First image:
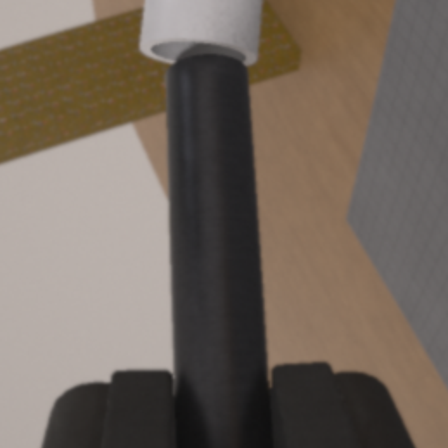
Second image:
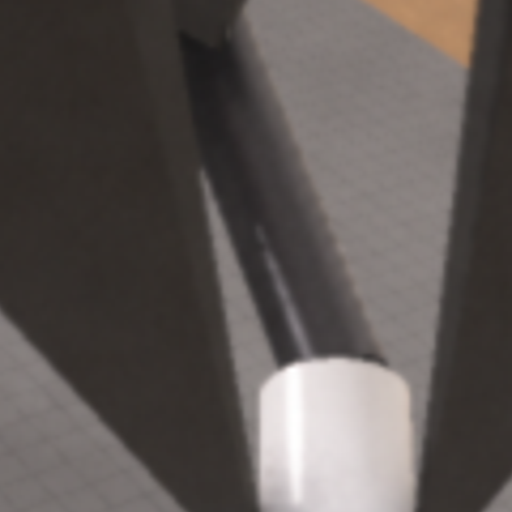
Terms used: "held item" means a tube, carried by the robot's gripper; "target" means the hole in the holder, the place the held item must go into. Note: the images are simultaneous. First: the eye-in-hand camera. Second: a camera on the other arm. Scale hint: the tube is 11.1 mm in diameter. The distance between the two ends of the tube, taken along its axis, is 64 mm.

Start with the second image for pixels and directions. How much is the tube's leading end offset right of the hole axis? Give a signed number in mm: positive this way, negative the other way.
0.6

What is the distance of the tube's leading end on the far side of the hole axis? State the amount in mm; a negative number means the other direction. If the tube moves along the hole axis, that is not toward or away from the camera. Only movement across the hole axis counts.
1.7

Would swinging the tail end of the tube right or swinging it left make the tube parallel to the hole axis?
Right

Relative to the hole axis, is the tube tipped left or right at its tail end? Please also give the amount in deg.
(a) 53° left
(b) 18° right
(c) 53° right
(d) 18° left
d

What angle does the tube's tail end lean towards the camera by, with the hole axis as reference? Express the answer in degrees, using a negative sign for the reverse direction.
-1

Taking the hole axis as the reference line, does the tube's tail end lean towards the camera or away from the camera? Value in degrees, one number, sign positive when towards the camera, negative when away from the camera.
-1
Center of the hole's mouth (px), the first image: (198, 54)
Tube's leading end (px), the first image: (207, 74)
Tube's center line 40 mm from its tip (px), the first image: (221, 378)
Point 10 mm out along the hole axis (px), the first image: (191, 128)
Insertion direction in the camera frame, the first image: [0.09, -0.98, 0.15]
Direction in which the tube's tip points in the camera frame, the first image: [-0.04, -0.91, 0.42]
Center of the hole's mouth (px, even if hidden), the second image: (334, 399)
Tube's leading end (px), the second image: (340, 387)
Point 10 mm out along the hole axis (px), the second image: (332, 313)
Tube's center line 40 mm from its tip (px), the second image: (224, 88)
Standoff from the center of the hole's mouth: 2.4 mm
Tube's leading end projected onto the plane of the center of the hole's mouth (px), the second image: (340, 407)
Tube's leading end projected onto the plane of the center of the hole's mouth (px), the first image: (208, 57)

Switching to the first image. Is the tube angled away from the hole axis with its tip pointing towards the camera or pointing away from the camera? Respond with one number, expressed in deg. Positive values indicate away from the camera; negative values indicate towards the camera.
17

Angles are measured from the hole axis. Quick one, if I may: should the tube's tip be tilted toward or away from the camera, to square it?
Toward

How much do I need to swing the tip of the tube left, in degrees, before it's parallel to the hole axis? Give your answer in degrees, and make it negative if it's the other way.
-7

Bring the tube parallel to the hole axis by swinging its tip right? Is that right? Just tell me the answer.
Yes
